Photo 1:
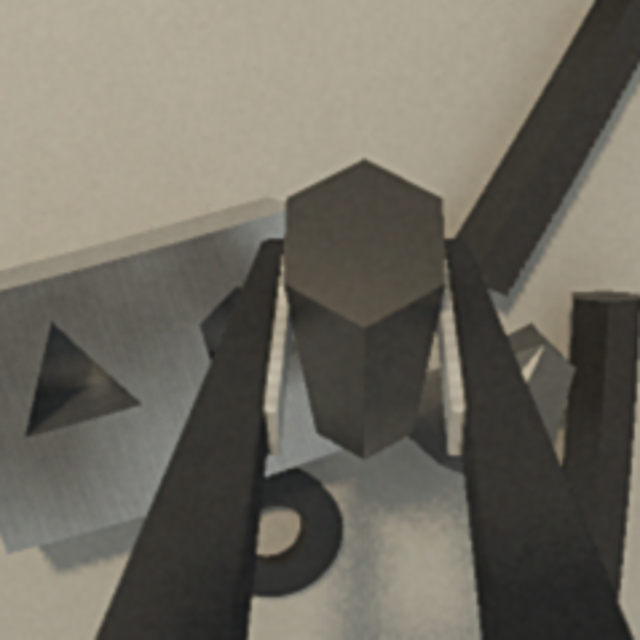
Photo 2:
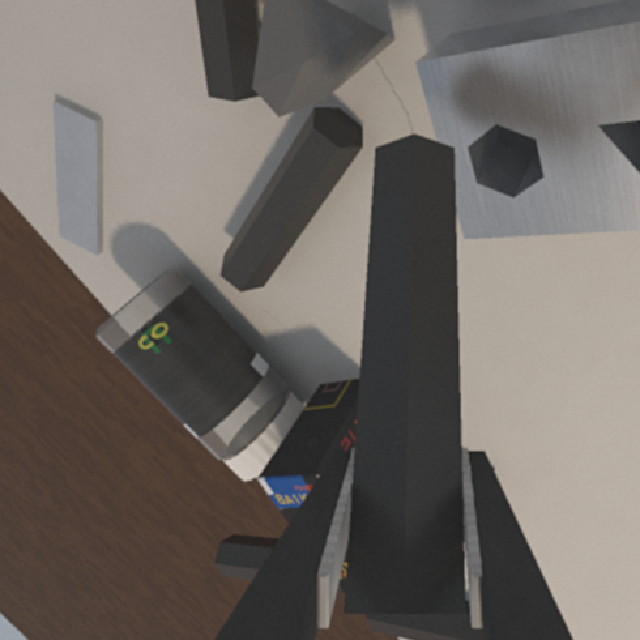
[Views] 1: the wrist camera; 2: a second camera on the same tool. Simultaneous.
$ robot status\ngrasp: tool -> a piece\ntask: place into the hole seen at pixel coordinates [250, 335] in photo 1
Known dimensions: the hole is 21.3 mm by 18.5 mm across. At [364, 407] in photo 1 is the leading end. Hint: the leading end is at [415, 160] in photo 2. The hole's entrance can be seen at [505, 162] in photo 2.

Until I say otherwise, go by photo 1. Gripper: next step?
Swing the piece's back end 17° right and 28° down in the image, pivoting on its leading end. Roll it 20° counterclockwise, as seen from its back end. Shift the piece 15.3 mm left and 9.6 mm up in the image. Then guide it straight in.
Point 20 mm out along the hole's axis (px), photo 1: [275, 356]
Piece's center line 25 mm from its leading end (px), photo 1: [364, 373]
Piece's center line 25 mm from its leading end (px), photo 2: [413, 261]
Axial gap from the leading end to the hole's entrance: 25.0 mm
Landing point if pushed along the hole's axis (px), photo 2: [449, 120]
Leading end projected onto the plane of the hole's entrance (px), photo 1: [324, 377]
